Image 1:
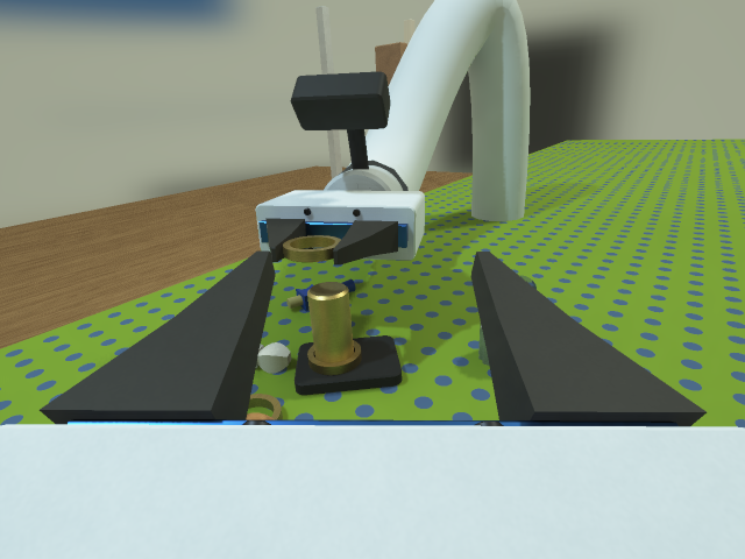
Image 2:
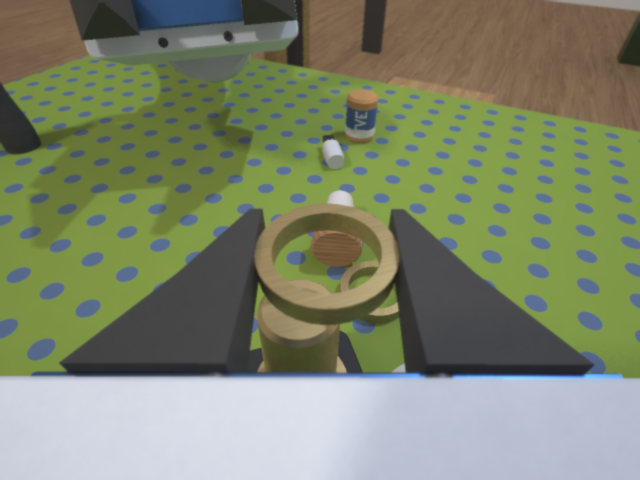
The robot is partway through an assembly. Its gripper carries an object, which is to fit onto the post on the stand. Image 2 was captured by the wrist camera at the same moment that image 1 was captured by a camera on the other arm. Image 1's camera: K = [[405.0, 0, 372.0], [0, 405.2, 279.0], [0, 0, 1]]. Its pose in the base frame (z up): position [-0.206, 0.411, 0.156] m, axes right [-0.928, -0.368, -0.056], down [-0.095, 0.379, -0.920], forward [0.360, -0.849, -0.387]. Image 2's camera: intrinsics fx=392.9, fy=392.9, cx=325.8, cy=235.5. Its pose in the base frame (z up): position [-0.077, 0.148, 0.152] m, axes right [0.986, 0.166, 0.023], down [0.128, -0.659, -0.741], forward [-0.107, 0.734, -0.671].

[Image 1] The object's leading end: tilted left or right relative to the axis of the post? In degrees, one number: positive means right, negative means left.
-2
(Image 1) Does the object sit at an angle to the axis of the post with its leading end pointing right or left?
Left
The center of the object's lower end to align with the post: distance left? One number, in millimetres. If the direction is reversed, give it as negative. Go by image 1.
-5.9
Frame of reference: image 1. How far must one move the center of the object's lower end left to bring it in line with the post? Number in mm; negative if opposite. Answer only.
-5.9
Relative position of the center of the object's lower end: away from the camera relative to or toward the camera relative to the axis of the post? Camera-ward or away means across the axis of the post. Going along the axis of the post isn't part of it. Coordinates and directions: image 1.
Away
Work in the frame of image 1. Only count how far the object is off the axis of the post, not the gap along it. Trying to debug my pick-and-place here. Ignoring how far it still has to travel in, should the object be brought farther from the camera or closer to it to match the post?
Closer
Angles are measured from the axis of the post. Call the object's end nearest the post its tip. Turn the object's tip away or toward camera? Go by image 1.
away
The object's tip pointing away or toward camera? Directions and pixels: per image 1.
toward
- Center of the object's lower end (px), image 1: (313, 253)
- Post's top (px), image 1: (327, 288)
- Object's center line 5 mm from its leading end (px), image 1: (312, 245)
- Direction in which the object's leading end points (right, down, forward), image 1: [0.03, 0.93, 0.36]
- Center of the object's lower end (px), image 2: (326, 266)
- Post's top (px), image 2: (298, 307)
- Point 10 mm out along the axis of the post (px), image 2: (298, 285)
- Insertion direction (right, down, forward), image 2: [-0.02, 0.74, 0.67]
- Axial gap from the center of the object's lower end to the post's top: 21.0 mm
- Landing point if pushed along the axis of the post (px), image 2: (324, 317)
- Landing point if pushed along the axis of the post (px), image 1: (317, 286)
